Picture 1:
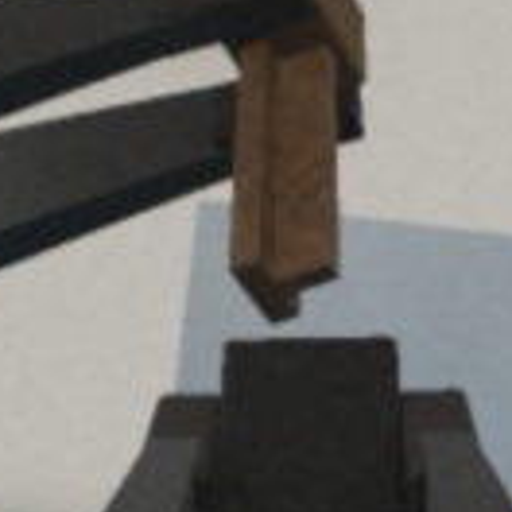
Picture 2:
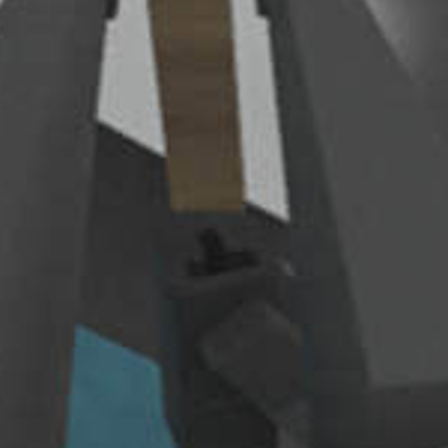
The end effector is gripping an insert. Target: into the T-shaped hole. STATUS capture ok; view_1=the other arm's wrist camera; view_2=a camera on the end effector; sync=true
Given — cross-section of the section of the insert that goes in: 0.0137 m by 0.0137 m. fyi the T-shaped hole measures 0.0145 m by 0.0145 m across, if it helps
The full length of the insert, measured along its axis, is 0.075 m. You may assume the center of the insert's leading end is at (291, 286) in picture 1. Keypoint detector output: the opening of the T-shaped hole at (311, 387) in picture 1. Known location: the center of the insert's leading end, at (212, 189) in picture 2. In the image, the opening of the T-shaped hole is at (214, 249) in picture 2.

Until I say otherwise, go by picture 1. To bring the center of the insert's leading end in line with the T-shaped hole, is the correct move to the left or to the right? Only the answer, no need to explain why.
Right
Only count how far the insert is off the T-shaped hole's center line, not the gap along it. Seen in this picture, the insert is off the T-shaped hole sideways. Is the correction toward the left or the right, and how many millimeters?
Toward the right, 2.8 mm
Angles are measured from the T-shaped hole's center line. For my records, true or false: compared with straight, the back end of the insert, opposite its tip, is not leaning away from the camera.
False
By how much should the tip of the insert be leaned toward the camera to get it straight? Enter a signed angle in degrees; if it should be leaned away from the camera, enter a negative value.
-4°
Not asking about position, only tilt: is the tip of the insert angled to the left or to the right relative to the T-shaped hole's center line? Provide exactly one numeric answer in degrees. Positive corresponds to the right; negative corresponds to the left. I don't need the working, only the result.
0
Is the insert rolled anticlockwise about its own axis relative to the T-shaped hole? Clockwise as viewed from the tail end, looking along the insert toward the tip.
No
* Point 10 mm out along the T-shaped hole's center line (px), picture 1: (311, 328)
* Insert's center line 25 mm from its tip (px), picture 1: (292, 169)
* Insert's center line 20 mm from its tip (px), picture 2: (204, 106)
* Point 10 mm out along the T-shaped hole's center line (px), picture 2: (213, 213)
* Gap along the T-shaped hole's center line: 18.4 mm
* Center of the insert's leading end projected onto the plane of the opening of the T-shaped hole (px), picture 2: (214, 259)
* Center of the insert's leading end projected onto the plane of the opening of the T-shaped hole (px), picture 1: (291, 392)
